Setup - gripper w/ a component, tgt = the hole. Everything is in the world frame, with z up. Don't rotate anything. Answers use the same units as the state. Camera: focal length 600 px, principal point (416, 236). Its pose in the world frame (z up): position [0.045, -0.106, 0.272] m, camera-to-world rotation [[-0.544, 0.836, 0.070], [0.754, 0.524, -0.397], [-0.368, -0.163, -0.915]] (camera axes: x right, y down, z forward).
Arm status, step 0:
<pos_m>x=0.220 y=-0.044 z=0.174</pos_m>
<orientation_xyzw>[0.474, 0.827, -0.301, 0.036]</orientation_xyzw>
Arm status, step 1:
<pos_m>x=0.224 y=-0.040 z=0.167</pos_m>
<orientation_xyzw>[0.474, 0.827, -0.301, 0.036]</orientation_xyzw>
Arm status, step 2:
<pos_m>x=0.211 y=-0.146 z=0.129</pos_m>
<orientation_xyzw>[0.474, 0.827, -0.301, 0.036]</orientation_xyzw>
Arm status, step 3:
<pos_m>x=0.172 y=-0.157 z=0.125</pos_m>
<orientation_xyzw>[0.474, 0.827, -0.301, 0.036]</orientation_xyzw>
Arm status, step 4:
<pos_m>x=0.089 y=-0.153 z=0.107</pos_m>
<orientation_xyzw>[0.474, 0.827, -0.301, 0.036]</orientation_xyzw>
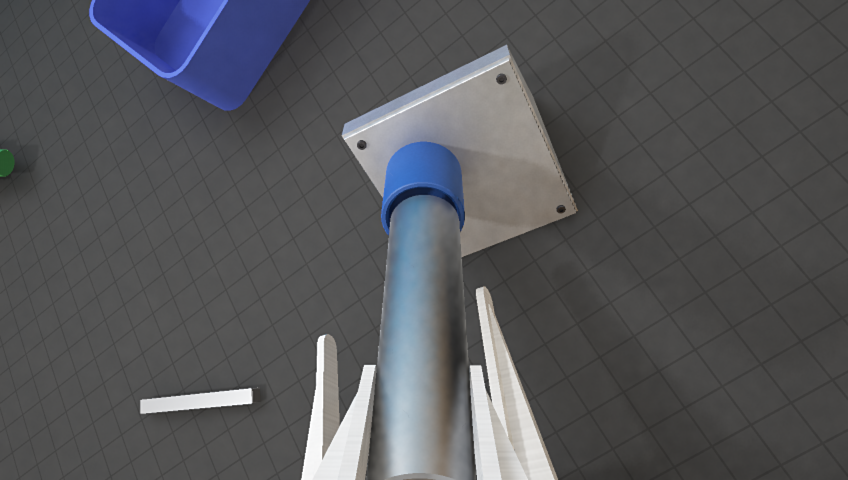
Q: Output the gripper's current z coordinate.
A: 0.107

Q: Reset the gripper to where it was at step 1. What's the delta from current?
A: x=0.135 y=0.113 z=0.060

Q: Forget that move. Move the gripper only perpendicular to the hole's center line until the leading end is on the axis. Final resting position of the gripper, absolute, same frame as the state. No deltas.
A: x=0.089 y=-0.154 z=0.108
